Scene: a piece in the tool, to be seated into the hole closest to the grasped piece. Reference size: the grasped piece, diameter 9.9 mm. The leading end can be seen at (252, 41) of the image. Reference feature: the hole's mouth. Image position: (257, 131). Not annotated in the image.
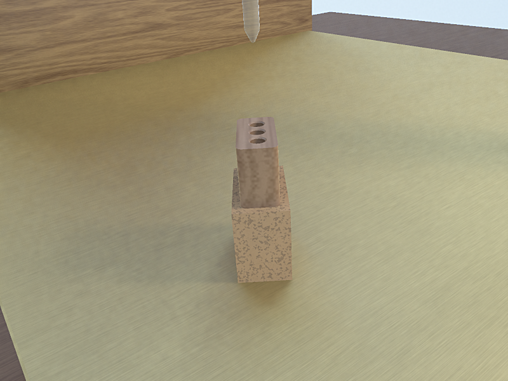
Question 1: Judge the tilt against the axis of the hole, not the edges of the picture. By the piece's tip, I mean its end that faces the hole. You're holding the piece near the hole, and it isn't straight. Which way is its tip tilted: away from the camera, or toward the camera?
away
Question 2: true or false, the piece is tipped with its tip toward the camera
false
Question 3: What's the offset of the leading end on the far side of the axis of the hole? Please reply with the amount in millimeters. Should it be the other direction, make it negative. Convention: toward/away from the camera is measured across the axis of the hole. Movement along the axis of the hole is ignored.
-2.6
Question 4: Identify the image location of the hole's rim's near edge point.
(257, 134)
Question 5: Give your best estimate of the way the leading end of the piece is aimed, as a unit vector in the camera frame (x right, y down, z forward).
[0.06, 0.67, 0.74]
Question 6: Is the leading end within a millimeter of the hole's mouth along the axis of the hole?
no
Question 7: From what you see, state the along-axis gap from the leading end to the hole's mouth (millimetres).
63.4 mm
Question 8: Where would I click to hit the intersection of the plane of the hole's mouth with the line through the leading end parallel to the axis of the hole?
(258, 132)
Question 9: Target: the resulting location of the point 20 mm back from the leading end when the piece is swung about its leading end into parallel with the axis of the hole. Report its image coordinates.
(251, 9)
